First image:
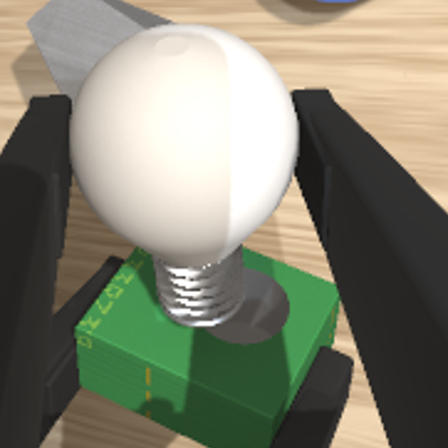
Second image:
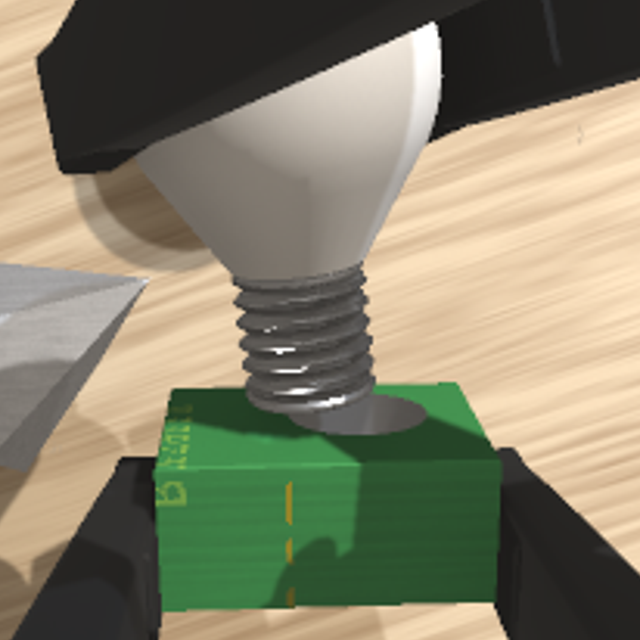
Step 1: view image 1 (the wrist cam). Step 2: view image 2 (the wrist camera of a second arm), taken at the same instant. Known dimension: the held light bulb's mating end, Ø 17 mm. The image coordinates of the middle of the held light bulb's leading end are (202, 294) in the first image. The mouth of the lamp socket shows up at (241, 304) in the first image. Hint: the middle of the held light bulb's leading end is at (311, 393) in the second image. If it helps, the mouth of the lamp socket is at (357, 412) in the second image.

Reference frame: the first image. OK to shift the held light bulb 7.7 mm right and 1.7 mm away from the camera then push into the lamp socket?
Not yet. Tilt the held light bulb's back end 6° right, pivoting on its leading end. Then make that move, and guide it straight in.
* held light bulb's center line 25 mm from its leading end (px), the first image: (190, 199)
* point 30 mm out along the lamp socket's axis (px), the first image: (250, 193)
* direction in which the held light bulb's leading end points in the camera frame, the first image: [0.09, 0.79, 0.61]
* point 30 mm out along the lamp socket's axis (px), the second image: (358, 181)
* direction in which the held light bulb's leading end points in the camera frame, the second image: [0.10, 0.92, 0.38]
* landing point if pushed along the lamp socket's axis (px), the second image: (311, 424)
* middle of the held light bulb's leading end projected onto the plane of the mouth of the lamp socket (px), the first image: (201, 309)
